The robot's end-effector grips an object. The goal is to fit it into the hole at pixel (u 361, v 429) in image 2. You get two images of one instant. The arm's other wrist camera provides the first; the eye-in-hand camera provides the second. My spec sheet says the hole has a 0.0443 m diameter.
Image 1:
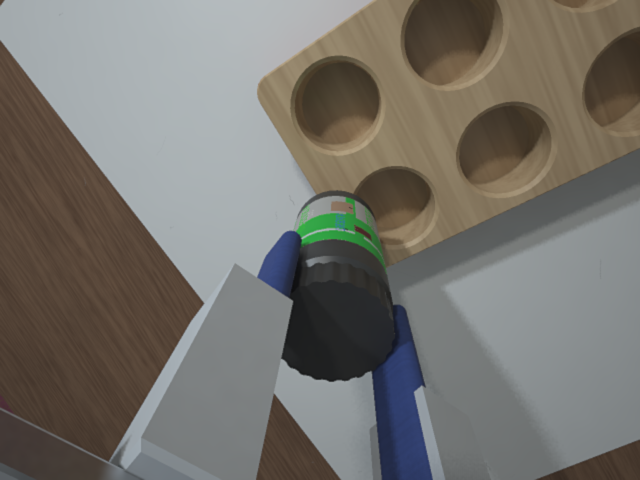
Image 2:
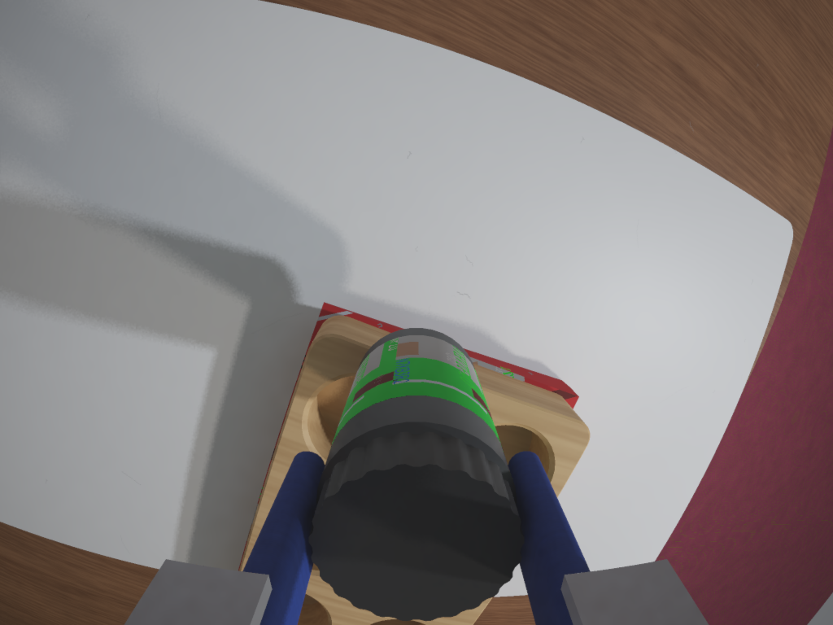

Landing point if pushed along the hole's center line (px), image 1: x=337, y=219

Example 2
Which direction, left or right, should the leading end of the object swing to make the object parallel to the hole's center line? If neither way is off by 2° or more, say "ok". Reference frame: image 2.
Left

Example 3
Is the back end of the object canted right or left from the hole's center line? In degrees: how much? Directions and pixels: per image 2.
Left, 3°
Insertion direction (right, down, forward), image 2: [-0.05, -0.22, 0.97]

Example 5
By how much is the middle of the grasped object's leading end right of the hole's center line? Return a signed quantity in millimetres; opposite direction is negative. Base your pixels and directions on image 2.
20.2

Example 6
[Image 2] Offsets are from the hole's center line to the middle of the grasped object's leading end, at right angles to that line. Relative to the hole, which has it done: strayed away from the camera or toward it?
toward

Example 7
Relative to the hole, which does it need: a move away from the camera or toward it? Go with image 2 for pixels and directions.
away
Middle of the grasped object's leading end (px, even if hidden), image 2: x=416, y=384
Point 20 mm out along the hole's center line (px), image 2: x=359, y=454
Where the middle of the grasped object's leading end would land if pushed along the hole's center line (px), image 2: x=414, y=371
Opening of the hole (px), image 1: x=394, y=209
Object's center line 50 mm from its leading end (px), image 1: x=333, y=274
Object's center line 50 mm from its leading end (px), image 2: x=416, y=454
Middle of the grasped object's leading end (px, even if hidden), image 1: x=335, y=227

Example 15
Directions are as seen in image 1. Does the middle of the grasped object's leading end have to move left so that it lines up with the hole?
No
